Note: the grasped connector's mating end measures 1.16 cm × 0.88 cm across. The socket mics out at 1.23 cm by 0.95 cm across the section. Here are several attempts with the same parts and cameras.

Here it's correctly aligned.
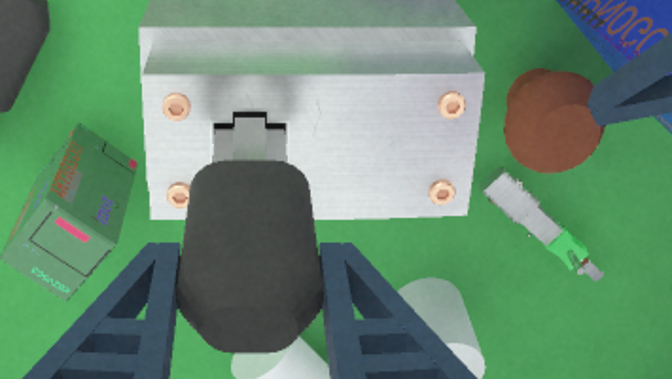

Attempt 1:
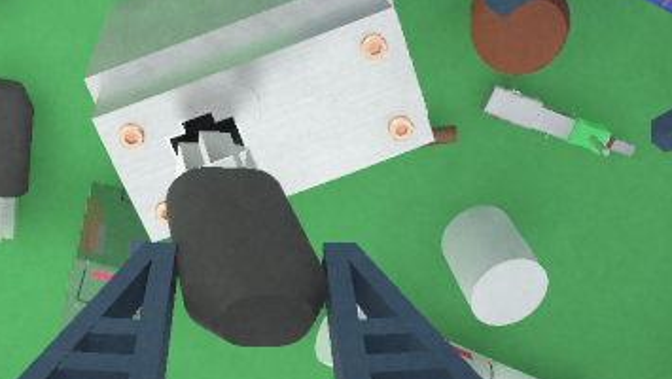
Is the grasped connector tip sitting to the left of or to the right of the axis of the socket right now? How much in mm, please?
right, 0.4 mm
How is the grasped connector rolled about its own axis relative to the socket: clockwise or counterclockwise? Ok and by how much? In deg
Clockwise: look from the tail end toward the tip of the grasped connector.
clockwise, 28 degrees
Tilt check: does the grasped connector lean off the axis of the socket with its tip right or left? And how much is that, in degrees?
left, 7 degrees
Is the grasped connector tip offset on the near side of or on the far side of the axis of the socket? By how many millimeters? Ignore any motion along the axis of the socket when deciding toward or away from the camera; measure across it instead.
near side, 2.1 mm
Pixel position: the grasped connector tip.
[211, 161]
